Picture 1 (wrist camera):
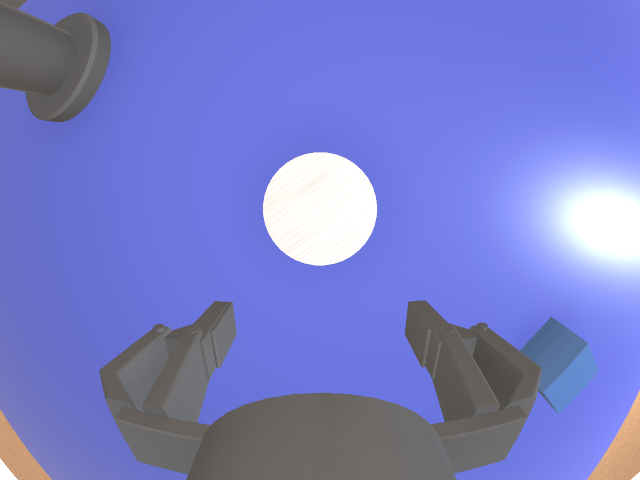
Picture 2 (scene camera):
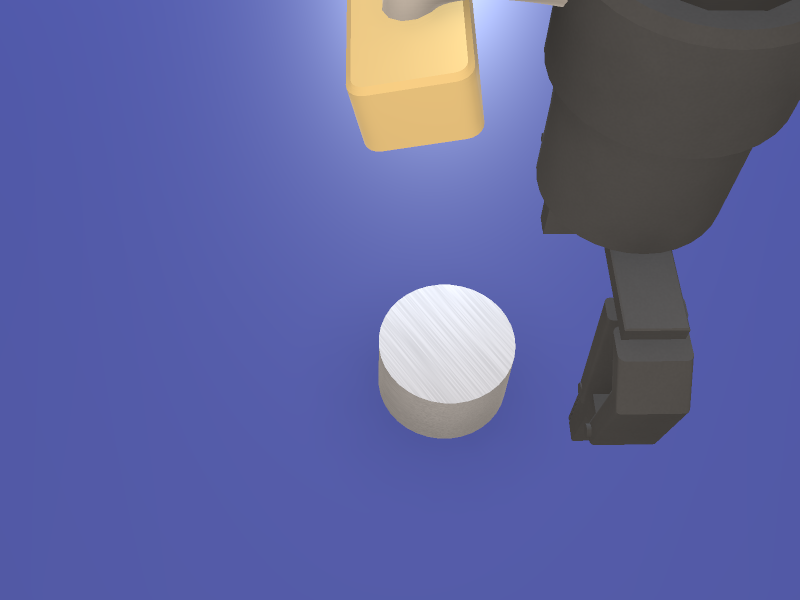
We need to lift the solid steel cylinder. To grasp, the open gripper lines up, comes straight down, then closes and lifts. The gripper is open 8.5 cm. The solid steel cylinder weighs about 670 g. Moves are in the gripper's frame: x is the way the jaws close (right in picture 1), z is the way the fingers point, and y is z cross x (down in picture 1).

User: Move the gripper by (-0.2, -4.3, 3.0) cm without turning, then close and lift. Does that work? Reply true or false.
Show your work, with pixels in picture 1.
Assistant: Open fingertips: (239, 223) and (393, 223)
Their height above the table: 2.0 cm
Way in: clear.
The fingers overlap it by 1.4 cm from their tips.
Width at the pads: 5.5 cm
Once gripped, the pads press on it head-on.
Weight: about 670 g
Center of mass: (320, 206), 0.9 cm horizontally from the middle of where it's gripped
The pads can hold that.
Answer: true

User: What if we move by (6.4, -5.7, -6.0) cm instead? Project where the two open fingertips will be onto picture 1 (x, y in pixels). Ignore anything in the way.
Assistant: (407, 223) and (614, 228)

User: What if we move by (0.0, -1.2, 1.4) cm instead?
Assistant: (239, 286) and (401, 285)

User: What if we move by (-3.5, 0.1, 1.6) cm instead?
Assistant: (185, 303) and (334, 307)

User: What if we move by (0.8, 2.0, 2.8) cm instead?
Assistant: (262, 326) and (403, 325)
